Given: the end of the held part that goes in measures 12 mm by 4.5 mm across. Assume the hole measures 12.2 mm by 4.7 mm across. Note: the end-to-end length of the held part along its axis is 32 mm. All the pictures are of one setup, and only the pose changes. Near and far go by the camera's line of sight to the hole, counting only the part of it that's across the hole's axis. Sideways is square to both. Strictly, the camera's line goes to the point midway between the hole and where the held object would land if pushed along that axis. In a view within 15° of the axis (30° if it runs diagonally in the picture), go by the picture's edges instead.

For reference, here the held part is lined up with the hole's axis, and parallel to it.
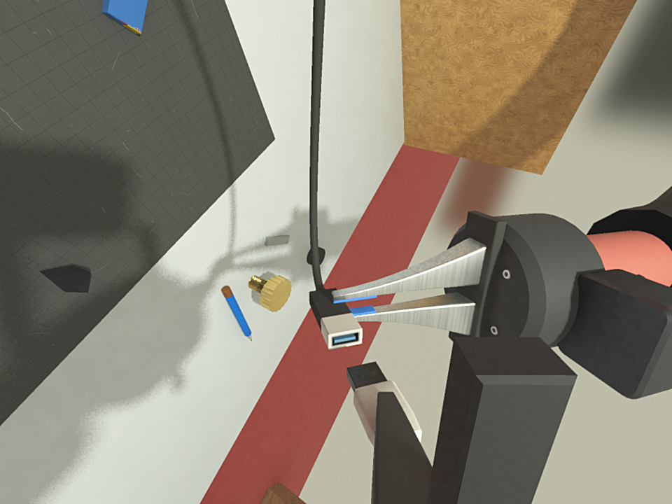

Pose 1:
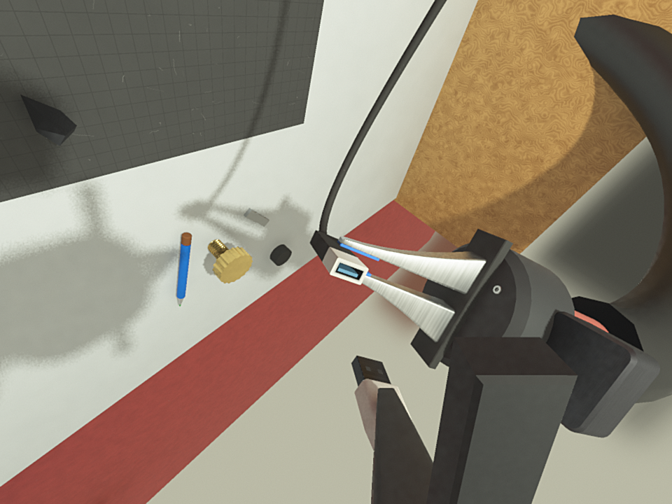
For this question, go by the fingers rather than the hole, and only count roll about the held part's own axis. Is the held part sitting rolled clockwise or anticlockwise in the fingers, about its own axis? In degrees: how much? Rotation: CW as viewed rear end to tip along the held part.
27° clockwise

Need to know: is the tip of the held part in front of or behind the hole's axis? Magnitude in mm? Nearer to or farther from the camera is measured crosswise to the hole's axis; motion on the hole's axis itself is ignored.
23.1 mm behind

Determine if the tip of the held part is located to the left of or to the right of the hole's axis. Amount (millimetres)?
14.4 mm left

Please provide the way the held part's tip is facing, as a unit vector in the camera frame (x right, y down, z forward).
[-0.19, -0.47, 0.86]
